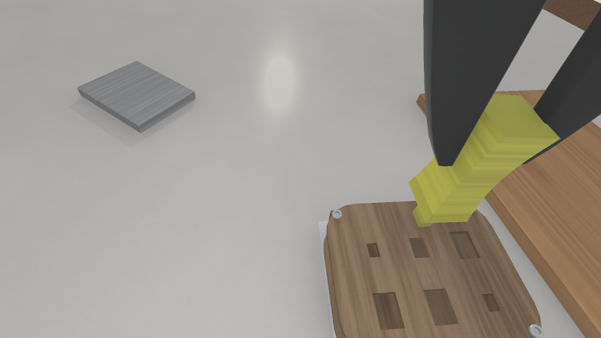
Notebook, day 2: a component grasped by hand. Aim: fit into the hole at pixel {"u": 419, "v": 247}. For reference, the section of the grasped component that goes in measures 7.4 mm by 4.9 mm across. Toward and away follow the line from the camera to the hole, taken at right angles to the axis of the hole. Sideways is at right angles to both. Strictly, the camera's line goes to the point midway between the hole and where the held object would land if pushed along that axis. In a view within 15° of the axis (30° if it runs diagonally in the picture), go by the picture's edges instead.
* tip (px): [420, 219]
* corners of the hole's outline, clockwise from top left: [408, 238], [422, 237], [430, 256], [415, 257]
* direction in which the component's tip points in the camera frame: [-0.15, 0.64, 0.76]
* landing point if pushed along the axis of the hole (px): [418, 222]
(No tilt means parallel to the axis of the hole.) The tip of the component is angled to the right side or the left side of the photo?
It is angled to the left side.
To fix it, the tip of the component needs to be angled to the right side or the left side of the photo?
It needs to be angled to the right side.
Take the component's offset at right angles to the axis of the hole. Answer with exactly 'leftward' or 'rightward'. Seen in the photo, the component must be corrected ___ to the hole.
rightward
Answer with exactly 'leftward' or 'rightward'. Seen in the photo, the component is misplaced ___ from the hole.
leftward
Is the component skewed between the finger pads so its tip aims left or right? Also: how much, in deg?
10° left
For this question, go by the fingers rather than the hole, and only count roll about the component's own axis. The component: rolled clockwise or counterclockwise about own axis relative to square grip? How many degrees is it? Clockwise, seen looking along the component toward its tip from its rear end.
6° counterclockwise
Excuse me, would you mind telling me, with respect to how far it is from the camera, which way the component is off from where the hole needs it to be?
Too far from the camera
